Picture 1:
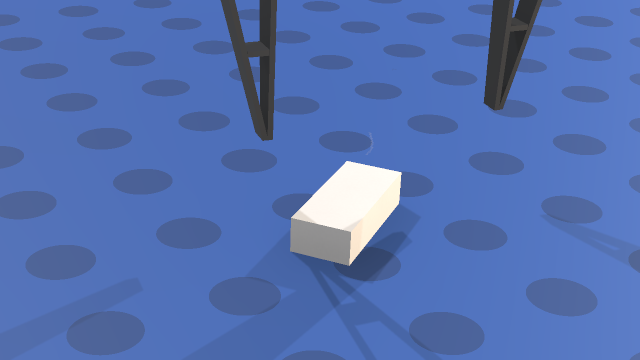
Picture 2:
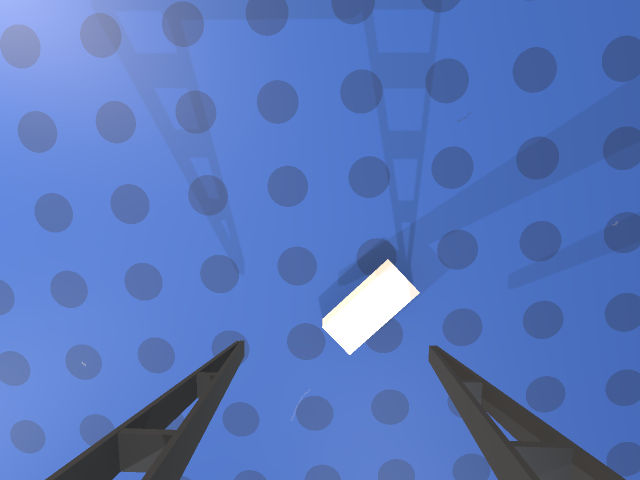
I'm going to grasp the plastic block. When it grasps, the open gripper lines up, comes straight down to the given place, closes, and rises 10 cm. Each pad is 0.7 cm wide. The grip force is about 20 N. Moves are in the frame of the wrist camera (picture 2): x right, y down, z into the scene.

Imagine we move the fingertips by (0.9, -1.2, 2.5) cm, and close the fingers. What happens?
It's held firmly, and lifts cleanly.
